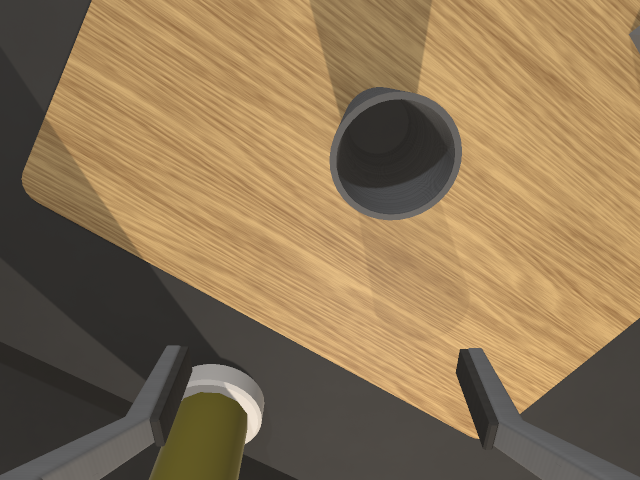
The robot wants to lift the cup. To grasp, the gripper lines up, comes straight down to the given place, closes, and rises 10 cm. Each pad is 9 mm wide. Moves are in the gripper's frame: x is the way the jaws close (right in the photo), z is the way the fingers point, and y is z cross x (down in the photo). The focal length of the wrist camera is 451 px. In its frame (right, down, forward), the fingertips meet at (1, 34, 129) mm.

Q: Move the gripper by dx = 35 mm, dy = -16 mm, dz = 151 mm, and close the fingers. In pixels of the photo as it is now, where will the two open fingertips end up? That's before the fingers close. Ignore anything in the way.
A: (320, 154) and (454, 154)

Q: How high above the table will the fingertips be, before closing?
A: 59 mm

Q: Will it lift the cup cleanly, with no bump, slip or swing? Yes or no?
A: Yes

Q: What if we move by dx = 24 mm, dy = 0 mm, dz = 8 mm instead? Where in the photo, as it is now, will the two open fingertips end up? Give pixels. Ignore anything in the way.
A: (278, 341) and (531, 343)

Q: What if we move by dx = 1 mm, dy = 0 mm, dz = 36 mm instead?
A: (221, 289) and (435, 291)

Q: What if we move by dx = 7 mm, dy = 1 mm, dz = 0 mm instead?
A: (215, 361) and (480, 364)

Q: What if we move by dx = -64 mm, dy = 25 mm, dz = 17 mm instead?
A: (29, 377) and (248, 379)

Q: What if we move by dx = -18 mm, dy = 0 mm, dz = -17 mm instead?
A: (104, 403) and (404, 406)

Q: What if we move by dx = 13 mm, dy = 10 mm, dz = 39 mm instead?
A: (257, 308) and (461, 309)

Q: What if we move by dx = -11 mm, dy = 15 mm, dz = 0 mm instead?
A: (162, 395) and (415, 397)
